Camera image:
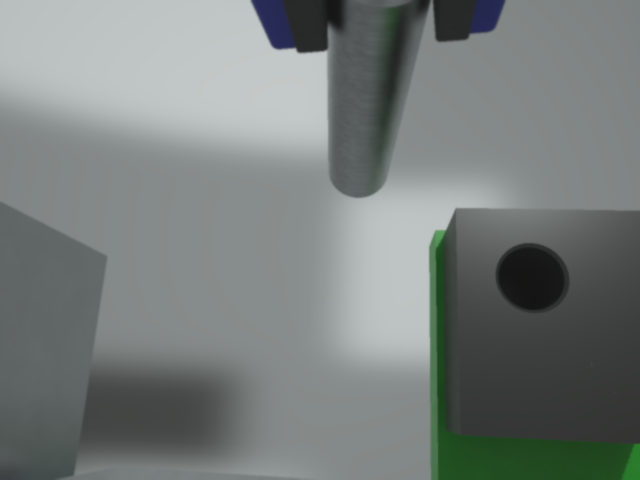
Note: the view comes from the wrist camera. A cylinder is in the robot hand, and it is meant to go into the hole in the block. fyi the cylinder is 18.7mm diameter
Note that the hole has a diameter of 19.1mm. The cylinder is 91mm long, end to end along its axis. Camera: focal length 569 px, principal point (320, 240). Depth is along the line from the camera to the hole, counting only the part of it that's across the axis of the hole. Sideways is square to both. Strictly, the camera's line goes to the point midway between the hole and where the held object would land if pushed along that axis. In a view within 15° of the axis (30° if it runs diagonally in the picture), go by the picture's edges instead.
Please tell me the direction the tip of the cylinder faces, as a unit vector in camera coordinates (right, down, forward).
[0.02, 0.28, 0.96]
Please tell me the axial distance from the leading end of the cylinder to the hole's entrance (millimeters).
1 mm
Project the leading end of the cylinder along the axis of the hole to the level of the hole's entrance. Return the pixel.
(358, 173)
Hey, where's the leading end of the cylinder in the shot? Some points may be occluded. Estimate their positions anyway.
(358, 171)
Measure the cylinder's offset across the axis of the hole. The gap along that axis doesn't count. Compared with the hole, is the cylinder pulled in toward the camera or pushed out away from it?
Pushed out
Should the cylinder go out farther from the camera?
No
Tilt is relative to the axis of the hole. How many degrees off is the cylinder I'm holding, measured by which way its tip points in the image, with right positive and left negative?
-3°
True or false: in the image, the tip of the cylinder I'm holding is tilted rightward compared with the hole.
False
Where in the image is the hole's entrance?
(532, 277)
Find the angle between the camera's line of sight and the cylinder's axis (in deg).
23°
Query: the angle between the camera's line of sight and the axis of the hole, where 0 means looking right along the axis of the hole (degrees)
20°
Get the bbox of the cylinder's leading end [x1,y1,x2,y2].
[333, 149, 382, 194]
